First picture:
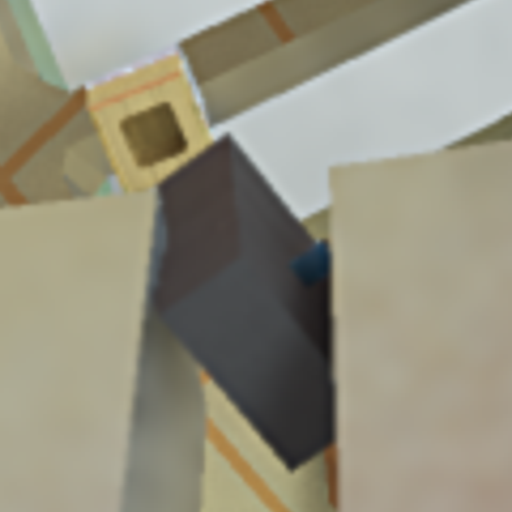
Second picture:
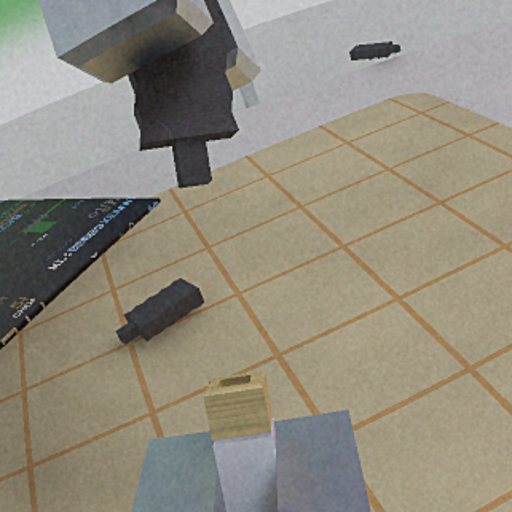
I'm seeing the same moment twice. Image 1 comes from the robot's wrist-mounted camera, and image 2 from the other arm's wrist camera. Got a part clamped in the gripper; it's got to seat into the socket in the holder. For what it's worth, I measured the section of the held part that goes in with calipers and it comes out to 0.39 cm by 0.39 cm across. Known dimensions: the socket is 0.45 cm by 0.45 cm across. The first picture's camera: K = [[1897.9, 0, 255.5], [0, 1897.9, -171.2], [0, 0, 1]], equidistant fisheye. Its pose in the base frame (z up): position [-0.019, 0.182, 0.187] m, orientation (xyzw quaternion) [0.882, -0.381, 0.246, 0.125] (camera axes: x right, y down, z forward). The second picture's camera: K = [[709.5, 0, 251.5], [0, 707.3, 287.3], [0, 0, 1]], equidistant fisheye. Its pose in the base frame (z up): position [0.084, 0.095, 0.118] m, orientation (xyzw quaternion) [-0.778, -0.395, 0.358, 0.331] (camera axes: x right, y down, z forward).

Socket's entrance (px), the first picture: [153, 135]
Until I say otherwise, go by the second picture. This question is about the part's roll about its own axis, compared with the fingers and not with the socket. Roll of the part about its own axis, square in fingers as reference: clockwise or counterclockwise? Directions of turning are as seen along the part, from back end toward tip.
Counterclockwise
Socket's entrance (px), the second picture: [234, 381]
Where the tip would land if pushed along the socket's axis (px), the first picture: [216, 107]
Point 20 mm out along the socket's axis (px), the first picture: [166, 208]
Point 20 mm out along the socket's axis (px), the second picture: [208, 237]
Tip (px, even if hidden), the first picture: [247, 205]
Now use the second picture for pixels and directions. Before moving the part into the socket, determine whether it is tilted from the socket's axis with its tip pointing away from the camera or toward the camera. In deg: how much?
3.1 deg toward
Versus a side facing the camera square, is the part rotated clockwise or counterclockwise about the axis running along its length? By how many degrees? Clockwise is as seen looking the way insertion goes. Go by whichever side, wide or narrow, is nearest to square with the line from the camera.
8.2 deg counterclockwise
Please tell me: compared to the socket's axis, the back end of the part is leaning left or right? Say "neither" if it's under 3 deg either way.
neither
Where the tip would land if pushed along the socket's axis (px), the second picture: [233, 391]
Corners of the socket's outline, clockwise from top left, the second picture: [220, 379], [251, 374], [249, 382], [217, 388]
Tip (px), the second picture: [195, 184]
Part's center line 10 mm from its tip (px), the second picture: [183, 108]
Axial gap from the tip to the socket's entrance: 27.1 mm
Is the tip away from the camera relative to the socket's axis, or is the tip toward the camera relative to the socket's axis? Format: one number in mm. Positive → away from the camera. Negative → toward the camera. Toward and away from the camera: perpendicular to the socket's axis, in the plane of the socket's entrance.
-5.4
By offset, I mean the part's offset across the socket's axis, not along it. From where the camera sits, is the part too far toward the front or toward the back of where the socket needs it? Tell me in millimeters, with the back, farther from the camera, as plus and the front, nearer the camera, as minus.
-5.4 mm
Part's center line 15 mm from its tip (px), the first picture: [256, 282]
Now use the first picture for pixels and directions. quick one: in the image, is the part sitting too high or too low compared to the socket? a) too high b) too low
a
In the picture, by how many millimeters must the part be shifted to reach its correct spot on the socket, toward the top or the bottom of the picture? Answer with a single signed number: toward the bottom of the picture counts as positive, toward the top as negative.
+2.2 mm
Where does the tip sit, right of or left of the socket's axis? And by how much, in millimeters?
5.0 mm right
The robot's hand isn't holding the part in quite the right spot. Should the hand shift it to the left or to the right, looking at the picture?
It should shift it to the left.
